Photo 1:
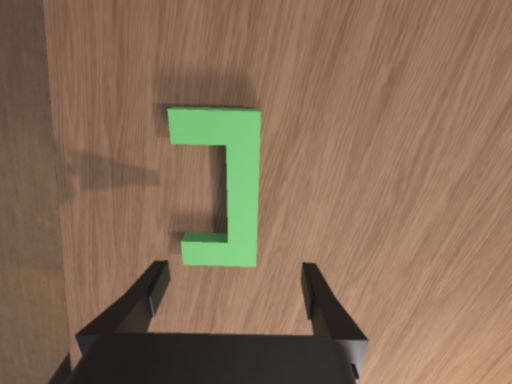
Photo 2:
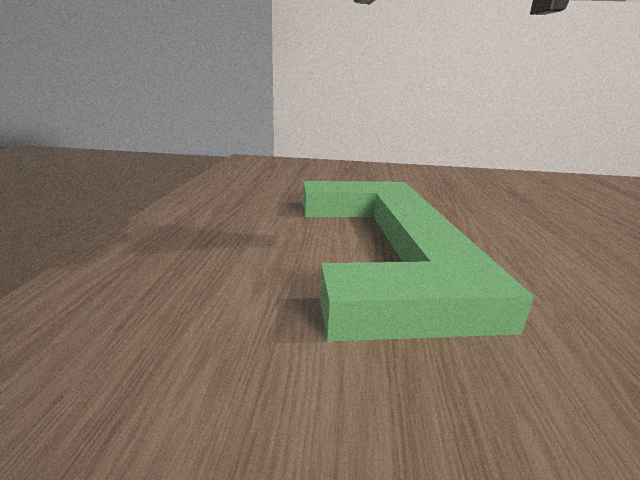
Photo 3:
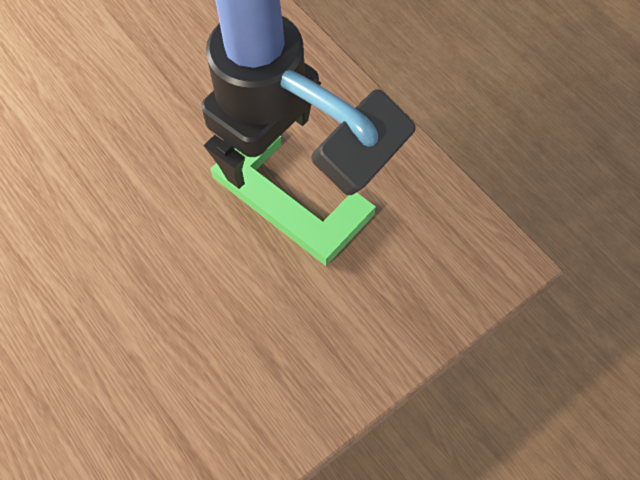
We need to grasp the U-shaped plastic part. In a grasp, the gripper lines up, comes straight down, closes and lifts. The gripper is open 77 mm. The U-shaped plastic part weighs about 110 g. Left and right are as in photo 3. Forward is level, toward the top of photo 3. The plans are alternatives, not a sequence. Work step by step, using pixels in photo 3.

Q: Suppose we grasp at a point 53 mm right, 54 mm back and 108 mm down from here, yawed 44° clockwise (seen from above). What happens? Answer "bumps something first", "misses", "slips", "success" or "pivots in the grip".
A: Open fingertips: (289, 260) and (368, 252)
Their height above the table: 10 mm
Way in: clear.
The fingers overlap it by 7 mm from their tips.
They meet a corner or a slope.
That's too steep for friction to hold.
Answer: slips

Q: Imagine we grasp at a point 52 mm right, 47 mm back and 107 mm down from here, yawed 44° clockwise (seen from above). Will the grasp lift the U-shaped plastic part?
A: Open fingertips: (288, 253) and (367, 245)
Their height above the table: 11 mm
Way in: clear.
The fingers overlap it by 6 mm from their tips.
They meet a corner or a slope.
That's too steep for friction to hold.
Answer: No.

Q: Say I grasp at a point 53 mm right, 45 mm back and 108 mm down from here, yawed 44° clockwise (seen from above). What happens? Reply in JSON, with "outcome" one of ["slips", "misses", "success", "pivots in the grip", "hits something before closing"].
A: Open fingertips: (289, 252) and (367, 244)
Their height above the table: 9 mm
Way in: clear.
The fingers overlap it by 8 mm from their tips.
They meet a corner or a slope.
That's too steep for friction to hold.
Answer: {"outcome": "slips"}
